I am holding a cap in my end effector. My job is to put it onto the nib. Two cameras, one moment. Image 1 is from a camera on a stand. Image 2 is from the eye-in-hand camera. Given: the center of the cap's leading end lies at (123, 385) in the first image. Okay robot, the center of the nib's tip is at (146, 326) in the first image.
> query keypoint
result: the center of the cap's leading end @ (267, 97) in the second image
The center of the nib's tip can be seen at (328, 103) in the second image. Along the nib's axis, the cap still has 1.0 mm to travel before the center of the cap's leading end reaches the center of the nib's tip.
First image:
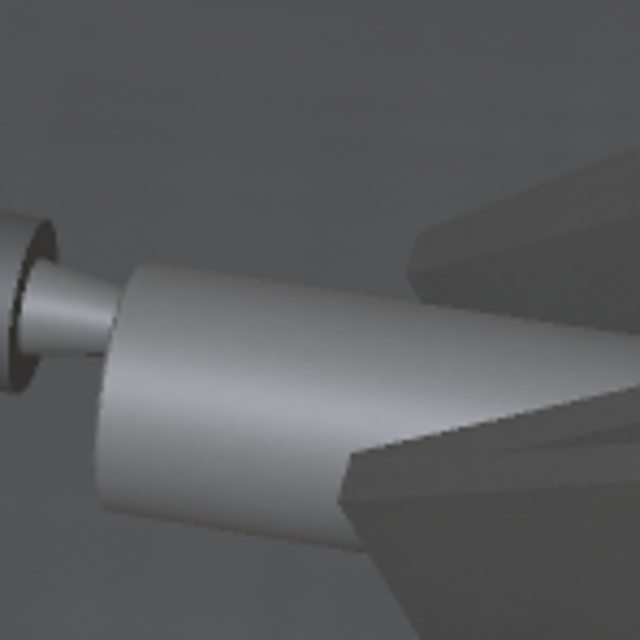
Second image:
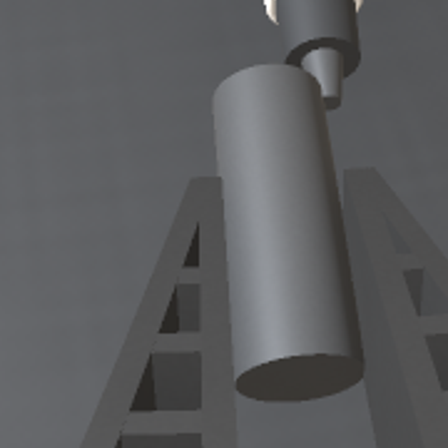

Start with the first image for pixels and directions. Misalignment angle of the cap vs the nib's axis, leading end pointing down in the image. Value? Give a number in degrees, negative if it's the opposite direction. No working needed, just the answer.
1
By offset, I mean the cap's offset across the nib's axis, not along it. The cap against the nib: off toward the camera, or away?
toward the camera
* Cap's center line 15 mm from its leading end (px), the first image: (343, 420)
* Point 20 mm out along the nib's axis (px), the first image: (429, 377)
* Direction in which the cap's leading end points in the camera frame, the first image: [-0.97, -0.11, 0.21]
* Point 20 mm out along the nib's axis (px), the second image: (342, 214)
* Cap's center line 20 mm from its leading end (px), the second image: (281, 210)
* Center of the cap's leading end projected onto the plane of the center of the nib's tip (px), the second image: (266, 91)
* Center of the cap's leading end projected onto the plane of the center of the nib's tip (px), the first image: (108, 382)
